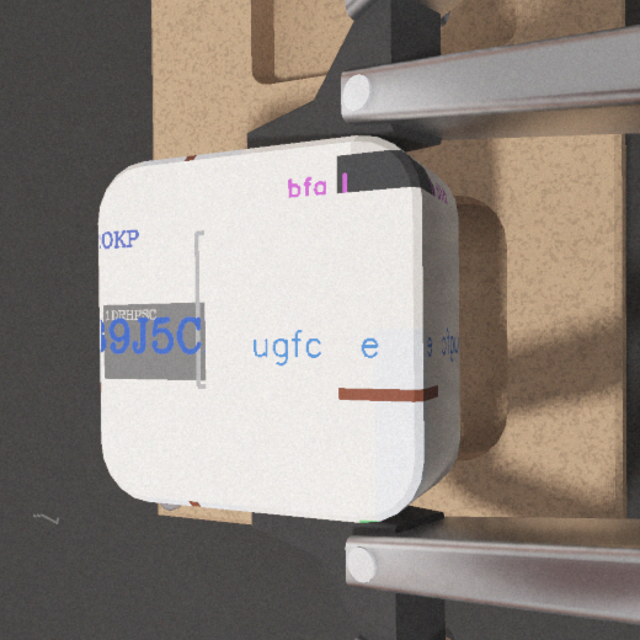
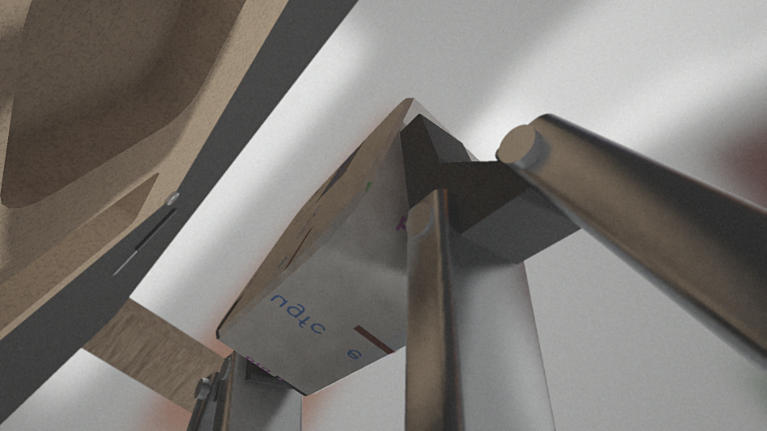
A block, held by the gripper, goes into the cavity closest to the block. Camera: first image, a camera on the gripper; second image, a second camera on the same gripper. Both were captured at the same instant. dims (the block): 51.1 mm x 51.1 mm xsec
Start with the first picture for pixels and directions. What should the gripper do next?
Move the block 1.6 mm further from the camera. Then push it straight in.
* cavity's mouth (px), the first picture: [376, 329]
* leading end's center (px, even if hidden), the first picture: [307, 330]
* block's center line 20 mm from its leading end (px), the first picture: [252, 331]
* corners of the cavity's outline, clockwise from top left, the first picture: [261, 211], [506, 190], [508, 464], [264, 449]
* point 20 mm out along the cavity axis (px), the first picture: [343, 329]
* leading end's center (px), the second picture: [315, 208]
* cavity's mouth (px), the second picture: [149, 68]
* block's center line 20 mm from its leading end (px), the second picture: [385, 264]
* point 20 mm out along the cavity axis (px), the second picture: [236, 138]
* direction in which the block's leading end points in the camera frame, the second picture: [-0.74, -0.63, -0.24]
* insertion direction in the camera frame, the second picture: [-0.74, -0.63, -0.24]
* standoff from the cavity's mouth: 41.1 mm
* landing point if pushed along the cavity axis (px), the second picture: [144, 70]
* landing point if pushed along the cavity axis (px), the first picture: [383, 329]
